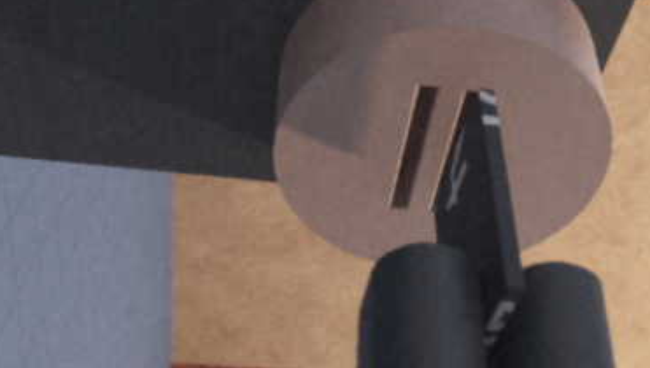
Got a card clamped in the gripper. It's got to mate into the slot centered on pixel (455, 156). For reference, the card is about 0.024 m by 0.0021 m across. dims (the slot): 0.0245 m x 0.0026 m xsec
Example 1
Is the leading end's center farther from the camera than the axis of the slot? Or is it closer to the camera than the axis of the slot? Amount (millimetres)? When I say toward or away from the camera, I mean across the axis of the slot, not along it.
4 mm closer

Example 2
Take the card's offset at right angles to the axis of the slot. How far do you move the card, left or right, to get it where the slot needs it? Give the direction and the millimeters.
1 mm left

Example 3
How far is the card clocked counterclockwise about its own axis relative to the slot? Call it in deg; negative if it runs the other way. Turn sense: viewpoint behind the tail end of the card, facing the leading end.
-3

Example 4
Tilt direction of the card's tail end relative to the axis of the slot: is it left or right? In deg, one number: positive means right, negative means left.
1

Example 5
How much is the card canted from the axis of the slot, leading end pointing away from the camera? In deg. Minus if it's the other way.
-1
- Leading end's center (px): (461, 152)
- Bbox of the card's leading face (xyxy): [433, 87, 494, 208]
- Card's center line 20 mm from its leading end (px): (475, 265)
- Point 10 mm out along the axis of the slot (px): (459, 208)
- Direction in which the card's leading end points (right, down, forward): [-0.05, -0.83, 0.56]
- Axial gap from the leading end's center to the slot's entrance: 3 mm
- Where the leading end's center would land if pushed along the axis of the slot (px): (460, 137)
